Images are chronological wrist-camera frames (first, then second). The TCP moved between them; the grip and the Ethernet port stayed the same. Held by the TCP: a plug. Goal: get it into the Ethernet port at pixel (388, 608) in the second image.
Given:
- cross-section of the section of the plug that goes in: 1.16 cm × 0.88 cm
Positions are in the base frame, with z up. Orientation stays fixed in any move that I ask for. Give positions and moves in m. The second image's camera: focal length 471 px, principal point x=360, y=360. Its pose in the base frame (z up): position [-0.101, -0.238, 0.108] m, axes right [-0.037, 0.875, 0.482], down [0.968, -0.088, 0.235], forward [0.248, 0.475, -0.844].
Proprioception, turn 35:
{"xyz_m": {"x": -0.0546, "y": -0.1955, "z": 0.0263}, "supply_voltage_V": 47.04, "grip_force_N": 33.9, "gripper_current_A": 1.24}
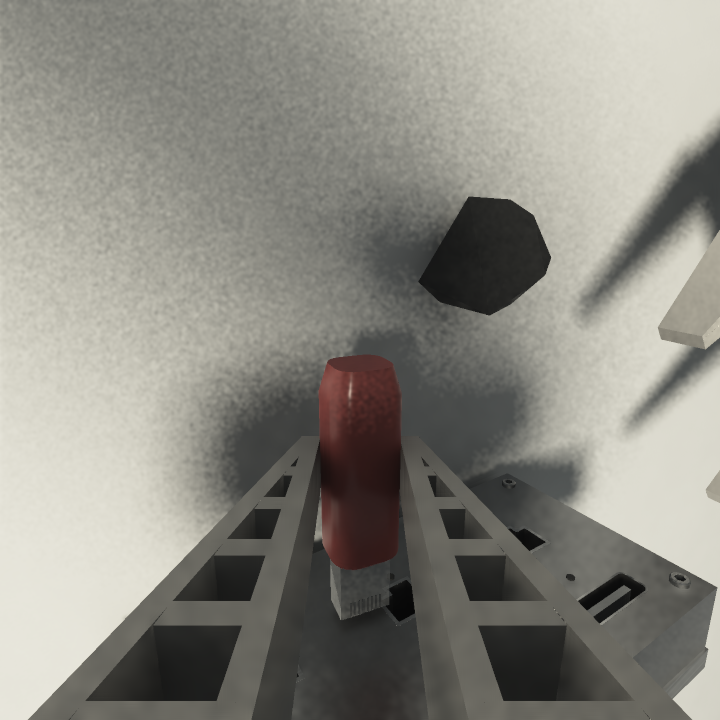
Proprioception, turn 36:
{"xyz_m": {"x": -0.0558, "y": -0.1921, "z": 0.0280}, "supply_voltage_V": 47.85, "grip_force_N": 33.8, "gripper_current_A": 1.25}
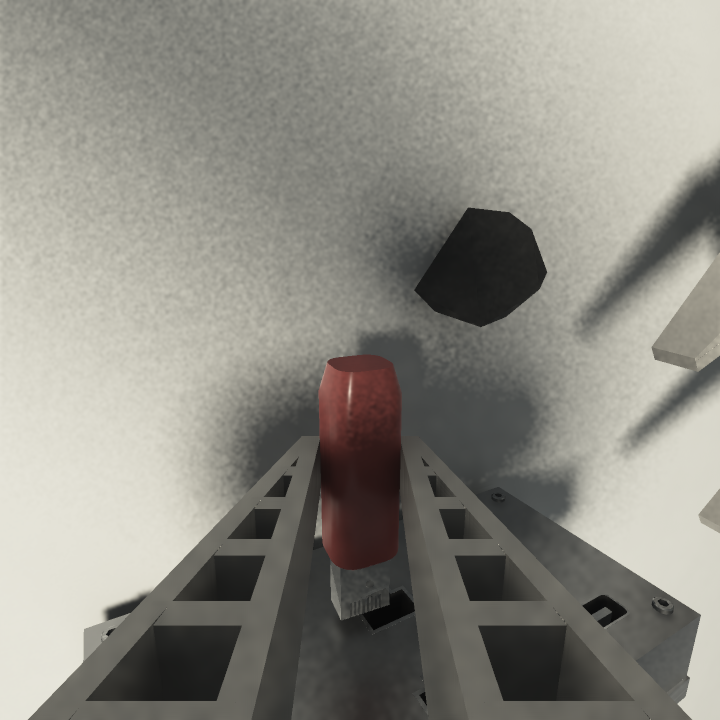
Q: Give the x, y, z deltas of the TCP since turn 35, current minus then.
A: {"x": -0.0012, "y": 0.0034, "z": 0.0017}

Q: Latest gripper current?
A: 1.25 A

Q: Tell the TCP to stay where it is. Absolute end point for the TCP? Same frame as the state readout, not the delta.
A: {"x": -0.0558, "y": -0.1921, "z": 0.0280}
